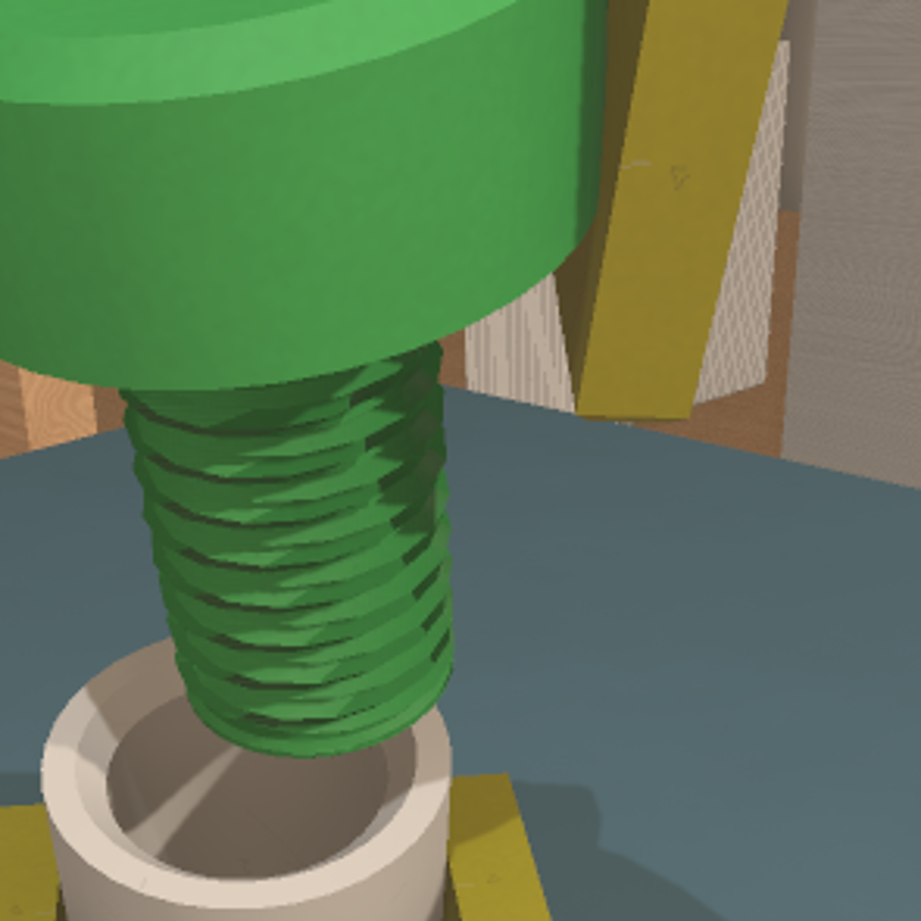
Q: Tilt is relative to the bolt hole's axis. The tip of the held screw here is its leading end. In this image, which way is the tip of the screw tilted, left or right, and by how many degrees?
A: Right, 5 degrees

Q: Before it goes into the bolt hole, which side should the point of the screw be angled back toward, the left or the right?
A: It should be angled back toward the left.

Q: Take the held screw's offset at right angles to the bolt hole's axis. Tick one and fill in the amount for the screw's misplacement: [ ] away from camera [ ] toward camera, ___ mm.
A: Away from camera, 4.4 mm

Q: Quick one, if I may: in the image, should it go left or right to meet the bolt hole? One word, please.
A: left

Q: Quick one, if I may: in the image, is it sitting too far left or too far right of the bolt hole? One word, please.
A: right

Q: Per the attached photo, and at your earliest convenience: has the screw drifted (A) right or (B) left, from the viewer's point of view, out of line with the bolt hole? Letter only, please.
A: A
